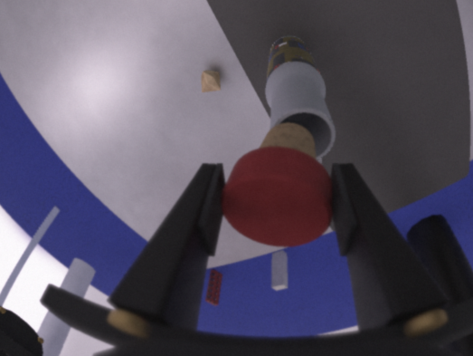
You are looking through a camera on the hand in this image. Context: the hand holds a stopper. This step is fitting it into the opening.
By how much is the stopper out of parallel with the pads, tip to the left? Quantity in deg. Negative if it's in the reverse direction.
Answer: -9
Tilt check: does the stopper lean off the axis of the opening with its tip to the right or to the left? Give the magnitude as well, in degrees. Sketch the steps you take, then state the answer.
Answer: Tip at (289, 144)
30 mm back along its center line: (277, 202)
If it were straight, that would be at (293, 202)
The difference has a component of 15.8 px to the left
At about 3.42 px/mm, that's 15.8 / 3.42 = 4.6 mm
Its rear end leans asin(4.6 / 30) = 9° that way, so its tip points to the right
=> 9° right
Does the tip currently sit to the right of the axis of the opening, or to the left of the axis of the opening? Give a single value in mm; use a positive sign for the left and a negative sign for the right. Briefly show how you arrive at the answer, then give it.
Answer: Tip at (289, 144), opening at (302, 138)
Gap along the axis ≈ 4.4 mm
Pushed straight in, it lands at (289, 138)
Its miss has a component of 13.8 px to the left
Scale that way ≈ 2.5 px/mm
Offset = 13.8 / 2.5 = 5.5 mm
=> 5.5
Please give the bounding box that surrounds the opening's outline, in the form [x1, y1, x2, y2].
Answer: [274, 112, 331, 160]
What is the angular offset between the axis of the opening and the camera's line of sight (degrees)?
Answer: 34
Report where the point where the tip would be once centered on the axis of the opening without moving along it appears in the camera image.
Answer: (303, 144)
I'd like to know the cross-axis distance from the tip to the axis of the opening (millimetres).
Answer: 5.6
